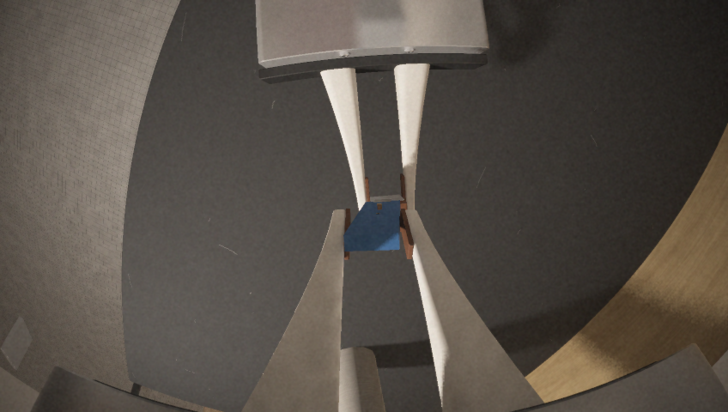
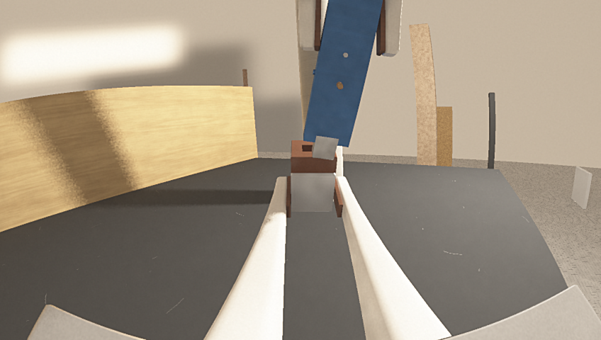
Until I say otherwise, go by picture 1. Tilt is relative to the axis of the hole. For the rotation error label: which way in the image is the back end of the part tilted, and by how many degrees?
Left, 8.0°
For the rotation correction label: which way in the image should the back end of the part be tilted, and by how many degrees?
Right, 8.0°
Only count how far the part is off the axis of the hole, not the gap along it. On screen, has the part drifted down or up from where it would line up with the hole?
Up
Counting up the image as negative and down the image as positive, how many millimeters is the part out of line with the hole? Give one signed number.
-8.3 mm
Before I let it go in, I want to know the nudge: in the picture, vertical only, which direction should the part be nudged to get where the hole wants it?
Down
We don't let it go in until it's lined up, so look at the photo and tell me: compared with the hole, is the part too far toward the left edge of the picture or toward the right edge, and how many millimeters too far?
Toward the left edge, 4.0 mm
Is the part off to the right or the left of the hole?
It's off to the left.
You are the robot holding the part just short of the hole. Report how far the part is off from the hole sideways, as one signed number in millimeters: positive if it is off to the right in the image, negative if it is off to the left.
-4.0 mm
